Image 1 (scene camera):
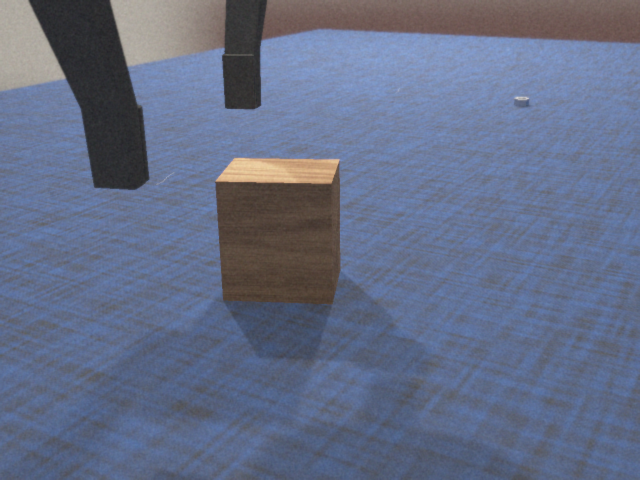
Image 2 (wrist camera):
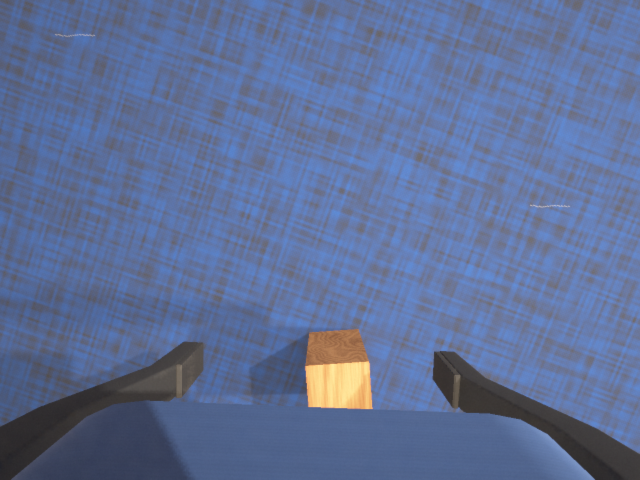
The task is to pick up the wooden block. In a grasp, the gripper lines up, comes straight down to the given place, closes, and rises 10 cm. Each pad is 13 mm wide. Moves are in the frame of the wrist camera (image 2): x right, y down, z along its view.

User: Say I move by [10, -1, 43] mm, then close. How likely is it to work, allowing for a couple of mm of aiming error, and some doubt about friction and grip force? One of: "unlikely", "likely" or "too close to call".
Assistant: unlikely

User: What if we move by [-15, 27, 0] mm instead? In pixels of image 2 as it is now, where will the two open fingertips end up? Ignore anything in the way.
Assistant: [168, 417] and [397, 426]

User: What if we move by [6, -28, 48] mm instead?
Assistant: [244, 277] and [413, 283]

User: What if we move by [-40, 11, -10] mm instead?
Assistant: [94, 392] and [341, 401]

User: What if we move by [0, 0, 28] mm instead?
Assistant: [224, 336] and [413, 343]
